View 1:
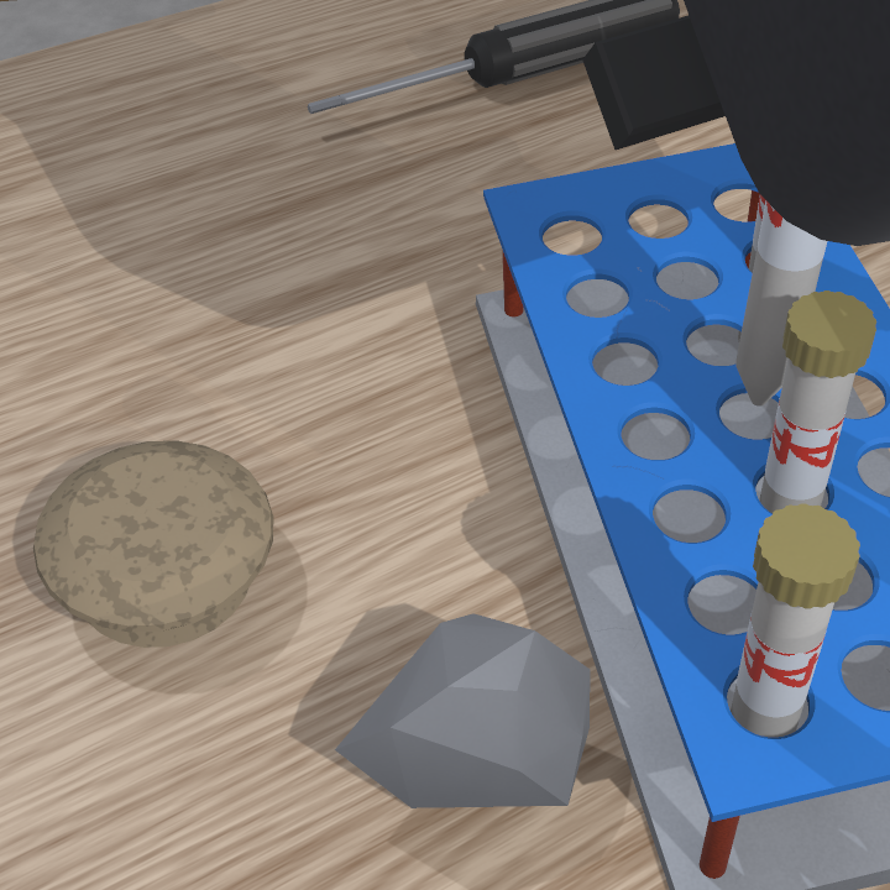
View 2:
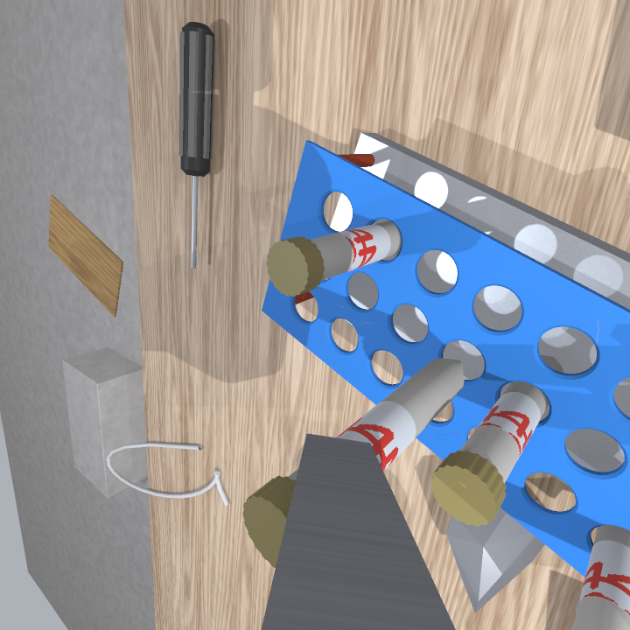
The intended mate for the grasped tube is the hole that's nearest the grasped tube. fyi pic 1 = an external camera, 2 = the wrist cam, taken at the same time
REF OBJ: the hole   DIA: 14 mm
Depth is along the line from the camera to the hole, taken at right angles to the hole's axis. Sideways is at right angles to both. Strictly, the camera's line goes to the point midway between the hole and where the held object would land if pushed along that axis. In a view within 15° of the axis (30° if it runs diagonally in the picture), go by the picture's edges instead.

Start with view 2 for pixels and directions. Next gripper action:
It's lined up and straight, so slide it straight in.
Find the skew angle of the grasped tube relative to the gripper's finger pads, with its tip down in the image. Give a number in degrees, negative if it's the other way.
1
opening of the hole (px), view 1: x=754, y=410
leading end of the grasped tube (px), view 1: x=758, y=400
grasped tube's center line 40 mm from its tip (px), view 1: x=790, y=250
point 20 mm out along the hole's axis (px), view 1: x=767, y=341
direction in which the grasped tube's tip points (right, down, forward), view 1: [0.04, 0.64, 0.77]
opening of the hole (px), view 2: x=461, y=362
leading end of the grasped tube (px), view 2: x=458, y=364
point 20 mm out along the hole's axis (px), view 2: x=433, y=387
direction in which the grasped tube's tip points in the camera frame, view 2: [0.63, -0.27, 0.73]
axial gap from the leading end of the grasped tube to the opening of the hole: 3 mm
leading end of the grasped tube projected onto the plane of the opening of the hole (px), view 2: x=461, y=360
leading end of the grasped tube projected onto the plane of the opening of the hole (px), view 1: x=756, y=410
